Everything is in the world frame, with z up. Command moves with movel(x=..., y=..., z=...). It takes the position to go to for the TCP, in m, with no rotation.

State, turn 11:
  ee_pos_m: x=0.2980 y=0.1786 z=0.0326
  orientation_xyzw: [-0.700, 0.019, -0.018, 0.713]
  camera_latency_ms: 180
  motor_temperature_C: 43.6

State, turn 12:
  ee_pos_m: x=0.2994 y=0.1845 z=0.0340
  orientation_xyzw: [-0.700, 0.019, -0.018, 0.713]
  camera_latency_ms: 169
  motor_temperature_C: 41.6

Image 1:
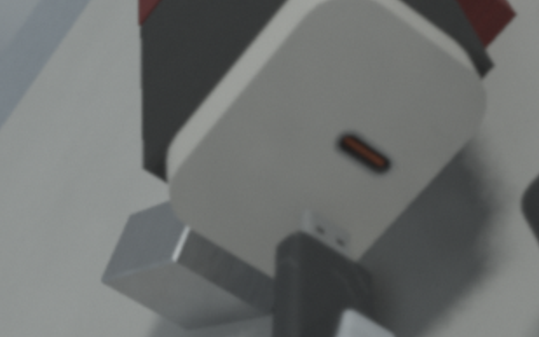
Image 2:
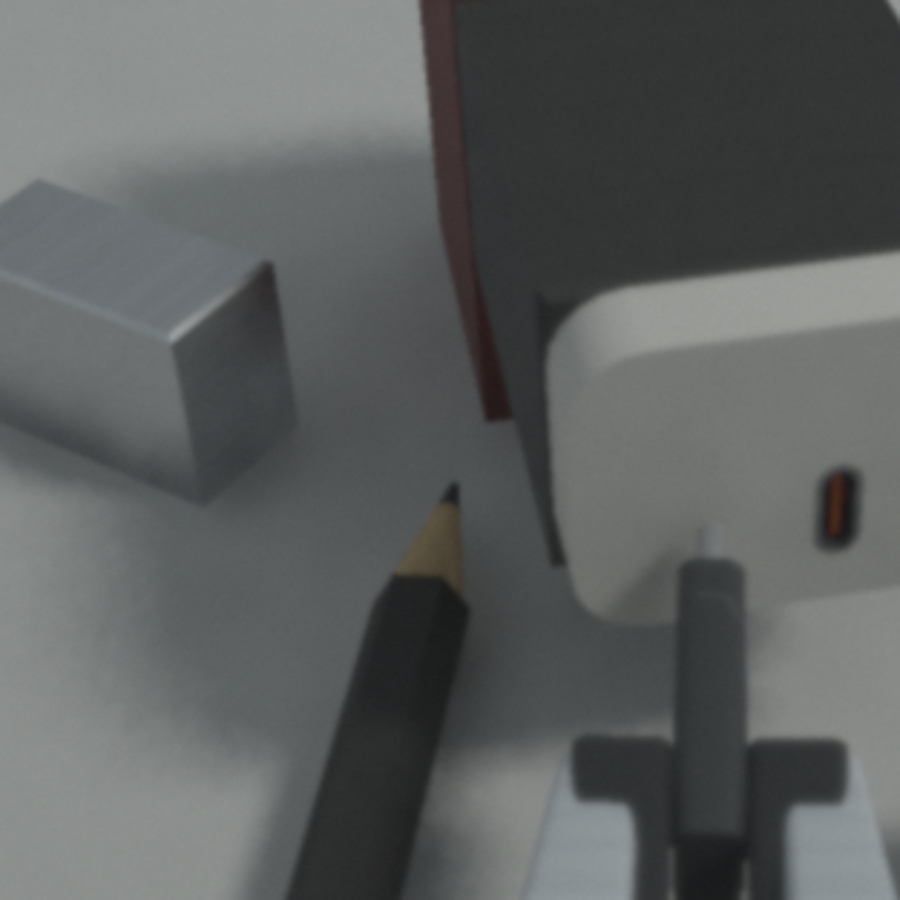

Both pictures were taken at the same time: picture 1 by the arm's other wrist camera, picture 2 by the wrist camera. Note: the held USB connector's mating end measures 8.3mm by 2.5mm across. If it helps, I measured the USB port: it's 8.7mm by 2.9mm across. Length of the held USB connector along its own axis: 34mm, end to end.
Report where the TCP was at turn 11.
x=0.2980 y=0.1786 z=0.0326
